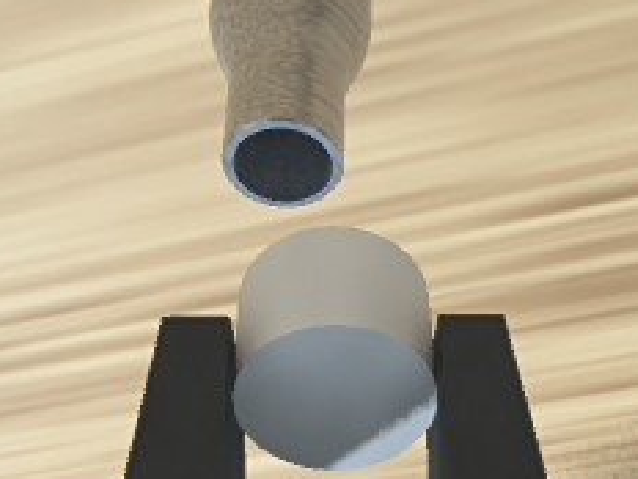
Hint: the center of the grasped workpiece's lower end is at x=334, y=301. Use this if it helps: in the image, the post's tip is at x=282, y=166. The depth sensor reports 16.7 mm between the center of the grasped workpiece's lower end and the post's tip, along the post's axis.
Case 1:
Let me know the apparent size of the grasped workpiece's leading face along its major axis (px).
189 px
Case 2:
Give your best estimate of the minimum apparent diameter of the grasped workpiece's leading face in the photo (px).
145 px
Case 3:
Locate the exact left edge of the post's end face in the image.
x=221, y=162
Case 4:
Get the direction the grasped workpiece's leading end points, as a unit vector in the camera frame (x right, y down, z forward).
[-0.05, -0.74, 0.67]
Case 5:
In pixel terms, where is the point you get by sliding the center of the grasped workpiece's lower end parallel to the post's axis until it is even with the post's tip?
x=337, y=168
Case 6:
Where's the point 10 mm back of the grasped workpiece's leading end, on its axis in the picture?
x=335, y=377
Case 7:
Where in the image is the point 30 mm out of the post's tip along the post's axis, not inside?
x=268, y=420
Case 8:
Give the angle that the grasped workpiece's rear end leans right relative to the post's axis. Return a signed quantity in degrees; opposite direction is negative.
1
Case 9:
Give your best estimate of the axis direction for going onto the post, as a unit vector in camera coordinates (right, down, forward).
[-0.02, -0.85, 0.53]
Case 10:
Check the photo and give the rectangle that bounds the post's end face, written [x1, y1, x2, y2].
[221, 119, 343, 209]
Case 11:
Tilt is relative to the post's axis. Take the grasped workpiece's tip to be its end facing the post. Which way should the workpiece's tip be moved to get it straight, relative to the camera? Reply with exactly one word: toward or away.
toward
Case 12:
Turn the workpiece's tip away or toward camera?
toward
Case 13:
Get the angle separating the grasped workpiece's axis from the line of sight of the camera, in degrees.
40°
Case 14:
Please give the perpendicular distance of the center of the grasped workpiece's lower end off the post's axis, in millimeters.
5.3 mm
